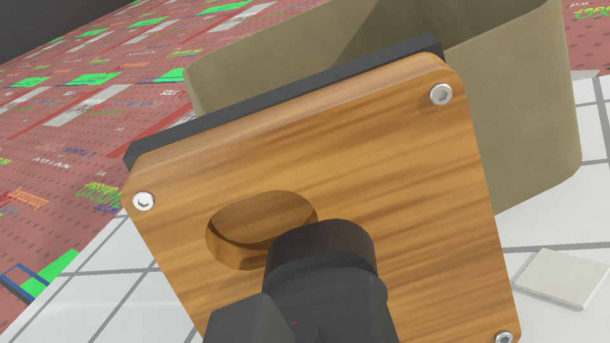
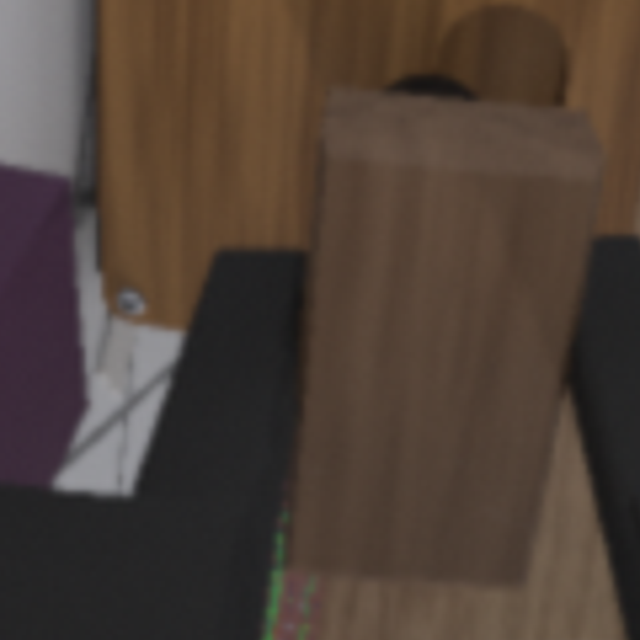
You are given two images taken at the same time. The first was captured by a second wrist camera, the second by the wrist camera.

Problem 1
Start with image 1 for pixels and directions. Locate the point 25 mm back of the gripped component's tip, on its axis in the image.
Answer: [319, 319]
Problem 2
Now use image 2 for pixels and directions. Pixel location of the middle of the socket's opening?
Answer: [500, 88]
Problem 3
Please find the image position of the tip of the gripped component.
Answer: [423, 150]
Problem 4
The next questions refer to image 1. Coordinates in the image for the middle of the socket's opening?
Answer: [262, 231]
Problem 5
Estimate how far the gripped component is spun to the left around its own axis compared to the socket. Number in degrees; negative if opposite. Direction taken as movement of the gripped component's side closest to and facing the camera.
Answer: -1.3
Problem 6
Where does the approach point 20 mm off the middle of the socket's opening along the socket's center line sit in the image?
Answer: [262, 281]
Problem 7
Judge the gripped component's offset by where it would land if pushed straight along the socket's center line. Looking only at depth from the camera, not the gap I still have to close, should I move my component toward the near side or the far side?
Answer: Toward the near side.
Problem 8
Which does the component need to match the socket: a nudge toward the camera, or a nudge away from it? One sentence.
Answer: It needs a nudge toward the camera.
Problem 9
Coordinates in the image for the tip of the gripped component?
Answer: [320, 253]
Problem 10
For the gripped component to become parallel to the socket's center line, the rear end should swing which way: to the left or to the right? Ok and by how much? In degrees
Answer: Right, 6.0 degrees
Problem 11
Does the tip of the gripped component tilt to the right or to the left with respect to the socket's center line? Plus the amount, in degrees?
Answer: Right, 6.0 degrees
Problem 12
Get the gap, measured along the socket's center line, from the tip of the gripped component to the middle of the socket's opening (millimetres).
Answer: 1.5 mm
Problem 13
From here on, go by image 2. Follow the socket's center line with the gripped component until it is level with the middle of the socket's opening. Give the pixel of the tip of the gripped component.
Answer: [424, 146]
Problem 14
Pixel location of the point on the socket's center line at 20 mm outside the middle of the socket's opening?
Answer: [499, 144]
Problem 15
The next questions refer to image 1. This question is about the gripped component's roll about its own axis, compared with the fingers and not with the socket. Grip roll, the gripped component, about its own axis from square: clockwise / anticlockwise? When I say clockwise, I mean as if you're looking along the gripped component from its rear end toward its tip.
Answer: Clockwise
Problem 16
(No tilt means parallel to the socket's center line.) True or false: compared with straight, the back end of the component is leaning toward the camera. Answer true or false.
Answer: true
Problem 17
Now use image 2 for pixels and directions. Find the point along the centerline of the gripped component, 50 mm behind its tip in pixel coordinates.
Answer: [428, 302]
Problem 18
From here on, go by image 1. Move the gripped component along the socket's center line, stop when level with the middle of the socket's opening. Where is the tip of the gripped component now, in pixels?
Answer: [320, 250]
